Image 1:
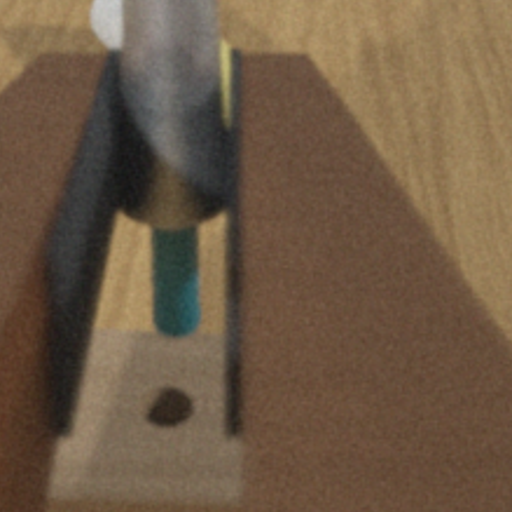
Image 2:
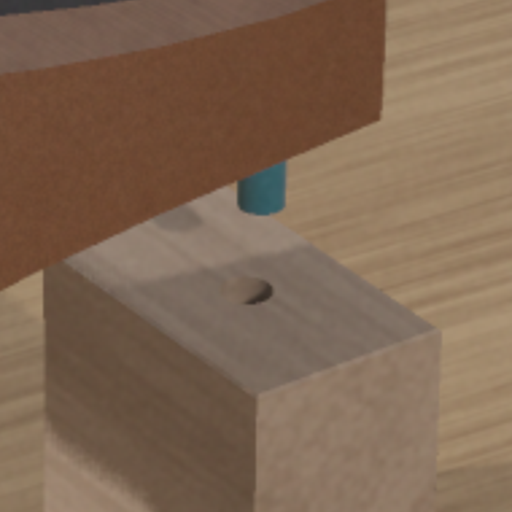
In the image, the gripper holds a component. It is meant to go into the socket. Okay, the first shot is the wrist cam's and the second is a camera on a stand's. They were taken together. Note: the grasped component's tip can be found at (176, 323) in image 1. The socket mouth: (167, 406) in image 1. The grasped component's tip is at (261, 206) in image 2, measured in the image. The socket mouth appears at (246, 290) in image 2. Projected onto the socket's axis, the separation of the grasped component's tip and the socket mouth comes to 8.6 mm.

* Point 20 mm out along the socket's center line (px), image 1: (178, 225)
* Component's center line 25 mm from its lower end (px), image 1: (171, 69)
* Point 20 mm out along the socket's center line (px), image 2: (249, 95)
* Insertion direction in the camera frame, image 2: [0.02, 0.86, 0.51]
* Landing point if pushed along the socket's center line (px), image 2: (259, 288)
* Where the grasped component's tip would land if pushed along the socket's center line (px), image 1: (171, 397)

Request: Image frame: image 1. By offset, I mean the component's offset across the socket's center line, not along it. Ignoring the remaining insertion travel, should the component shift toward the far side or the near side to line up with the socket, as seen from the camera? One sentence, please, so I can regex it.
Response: It should shift toward the near side.

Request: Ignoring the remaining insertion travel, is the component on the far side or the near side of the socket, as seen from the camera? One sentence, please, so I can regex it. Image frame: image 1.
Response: It is on the far side.

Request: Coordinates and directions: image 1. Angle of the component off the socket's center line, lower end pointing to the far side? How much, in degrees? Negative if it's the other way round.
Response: -4

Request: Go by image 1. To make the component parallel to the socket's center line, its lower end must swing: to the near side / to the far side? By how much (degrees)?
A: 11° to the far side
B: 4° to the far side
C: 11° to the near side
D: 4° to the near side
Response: B

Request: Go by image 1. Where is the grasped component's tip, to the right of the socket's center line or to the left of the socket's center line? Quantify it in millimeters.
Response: Right, 0.4 mm

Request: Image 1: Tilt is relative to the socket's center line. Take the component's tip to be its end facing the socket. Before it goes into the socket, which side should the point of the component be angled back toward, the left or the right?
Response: It should be angled back toward the left.

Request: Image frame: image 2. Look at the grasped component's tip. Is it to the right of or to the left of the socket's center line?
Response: Right

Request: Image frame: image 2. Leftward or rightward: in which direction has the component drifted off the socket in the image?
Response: Rightward
